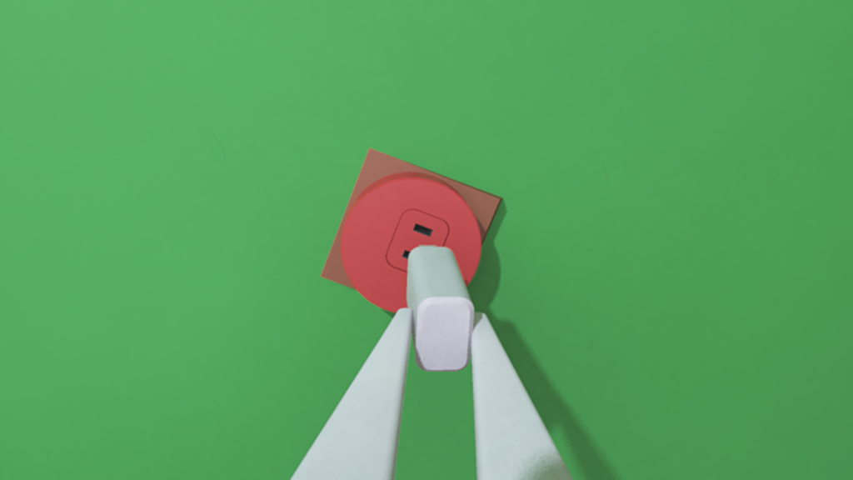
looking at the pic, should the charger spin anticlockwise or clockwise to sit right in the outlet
clockwise
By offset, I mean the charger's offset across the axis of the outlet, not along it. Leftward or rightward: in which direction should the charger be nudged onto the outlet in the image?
Leftward
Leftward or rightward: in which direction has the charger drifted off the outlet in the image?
Rightward
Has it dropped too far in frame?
No
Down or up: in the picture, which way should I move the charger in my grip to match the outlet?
down
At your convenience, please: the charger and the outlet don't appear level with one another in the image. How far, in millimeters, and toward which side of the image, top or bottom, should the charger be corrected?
Toward the bottom, 1.3 mm
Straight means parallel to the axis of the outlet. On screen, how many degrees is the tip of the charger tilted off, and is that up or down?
5°, up
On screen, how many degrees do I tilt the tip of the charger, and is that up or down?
5°, down
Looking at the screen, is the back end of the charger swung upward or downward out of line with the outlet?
downward
